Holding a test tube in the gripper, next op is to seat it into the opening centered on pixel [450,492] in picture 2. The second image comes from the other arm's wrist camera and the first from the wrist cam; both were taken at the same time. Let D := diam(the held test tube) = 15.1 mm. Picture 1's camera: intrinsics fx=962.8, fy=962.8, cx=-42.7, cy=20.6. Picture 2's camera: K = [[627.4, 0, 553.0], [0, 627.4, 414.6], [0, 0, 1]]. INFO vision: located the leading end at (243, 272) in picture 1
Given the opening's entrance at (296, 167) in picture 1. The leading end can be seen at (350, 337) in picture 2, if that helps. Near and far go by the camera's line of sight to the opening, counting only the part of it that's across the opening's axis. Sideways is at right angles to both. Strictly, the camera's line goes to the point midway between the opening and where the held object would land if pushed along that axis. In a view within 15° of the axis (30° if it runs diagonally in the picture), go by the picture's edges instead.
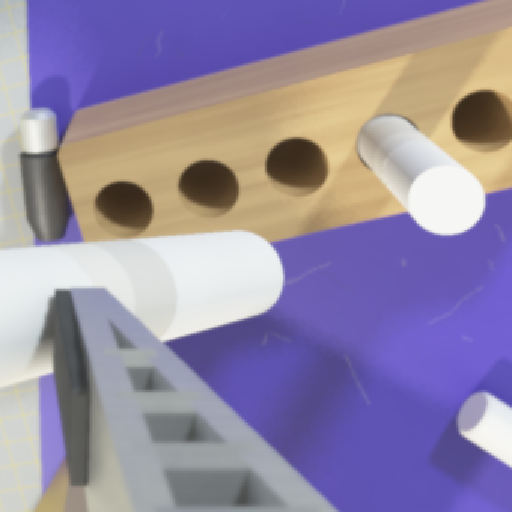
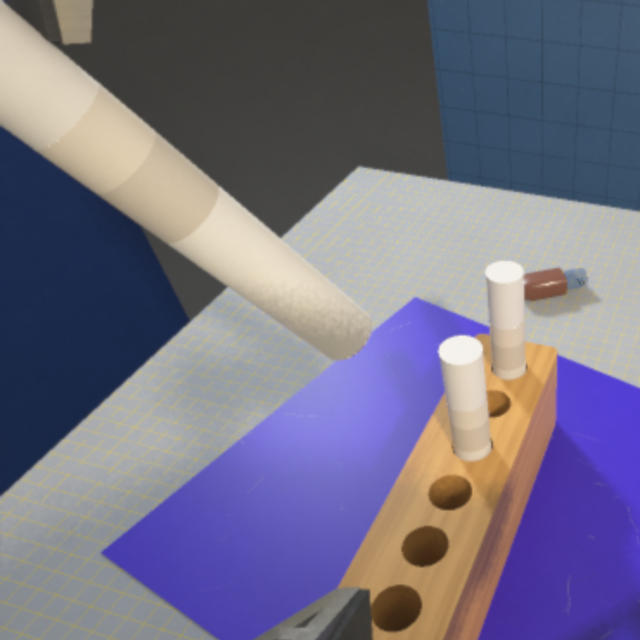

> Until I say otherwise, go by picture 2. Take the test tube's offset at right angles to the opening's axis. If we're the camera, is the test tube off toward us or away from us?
toward us
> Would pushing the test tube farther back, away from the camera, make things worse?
No
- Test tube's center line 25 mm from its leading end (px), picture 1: (188, 282)
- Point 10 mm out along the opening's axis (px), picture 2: (447, 476)
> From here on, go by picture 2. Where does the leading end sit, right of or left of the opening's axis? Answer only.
Left
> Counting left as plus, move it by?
-19 mm
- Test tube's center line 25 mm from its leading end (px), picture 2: (275, 278)
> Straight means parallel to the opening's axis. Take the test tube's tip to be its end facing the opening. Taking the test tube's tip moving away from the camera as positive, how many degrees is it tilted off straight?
6°
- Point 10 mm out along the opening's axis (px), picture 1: (302, 176)
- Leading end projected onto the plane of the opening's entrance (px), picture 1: (213, 153)
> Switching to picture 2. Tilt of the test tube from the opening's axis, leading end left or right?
Right
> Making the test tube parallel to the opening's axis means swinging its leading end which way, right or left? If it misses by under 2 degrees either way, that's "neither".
Left
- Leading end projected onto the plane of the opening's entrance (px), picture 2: (406, 530)
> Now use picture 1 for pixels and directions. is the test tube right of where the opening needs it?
no
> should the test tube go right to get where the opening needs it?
yes
